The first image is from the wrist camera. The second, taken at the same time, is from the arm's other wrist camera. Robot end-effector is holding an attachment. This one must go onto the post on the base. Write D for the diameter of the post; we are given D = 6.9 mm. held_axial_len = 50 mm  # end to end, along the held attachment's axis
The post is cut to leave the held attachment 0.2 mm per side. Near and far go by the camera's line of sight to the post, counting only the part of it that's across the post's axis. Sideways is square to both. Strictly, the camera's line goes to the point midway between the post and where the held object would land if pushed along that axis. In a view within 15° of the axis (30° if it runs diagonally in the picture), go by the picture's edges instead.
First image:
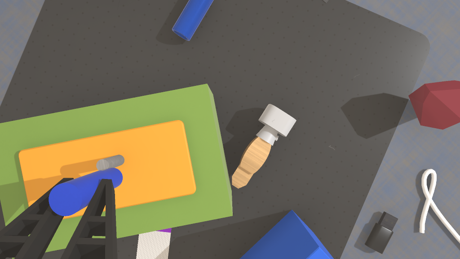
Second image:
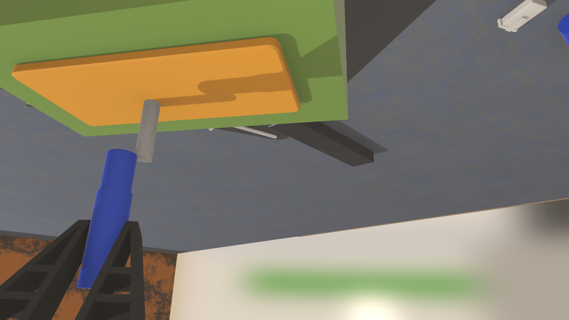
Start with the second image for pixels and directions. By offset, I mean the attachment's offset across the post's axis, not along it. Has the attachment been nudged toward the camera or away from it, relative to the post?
Toward it
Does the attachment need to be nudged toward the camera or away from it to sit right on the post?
Away from it
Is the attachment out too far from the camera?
No
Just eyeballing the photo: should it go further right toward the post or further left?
It should go further right.
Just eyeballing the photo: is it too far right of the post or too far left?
It's too far left.
